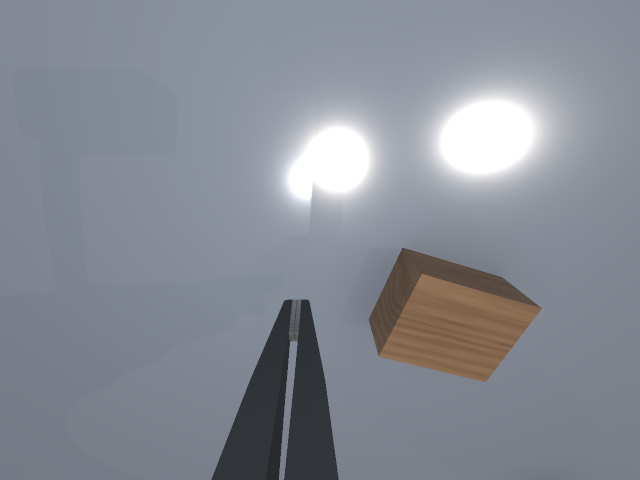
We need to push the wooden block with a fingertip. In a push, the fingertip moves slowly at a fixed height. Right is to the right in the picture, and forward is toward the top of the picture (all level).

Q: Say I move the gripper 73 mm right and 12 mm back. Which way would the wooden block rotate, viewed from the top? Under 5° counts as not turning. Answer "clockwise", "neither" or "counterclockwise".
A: neither

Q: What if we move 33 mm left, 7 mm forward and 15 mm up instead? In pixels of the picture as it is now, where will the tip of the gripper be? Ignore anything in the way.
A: [219, 310]

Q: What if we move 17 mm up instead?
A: [294, 326]

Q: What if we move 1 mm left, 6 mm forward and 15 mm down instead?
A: [296, 276]

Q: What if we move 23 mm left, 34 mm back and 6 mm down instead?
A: [260, 346]

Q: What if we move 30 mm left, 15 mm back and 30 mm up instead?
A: [222, 375]

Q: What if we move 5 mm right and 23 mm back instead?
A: [308, 338]

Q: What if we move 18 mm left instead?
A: [261, 302]
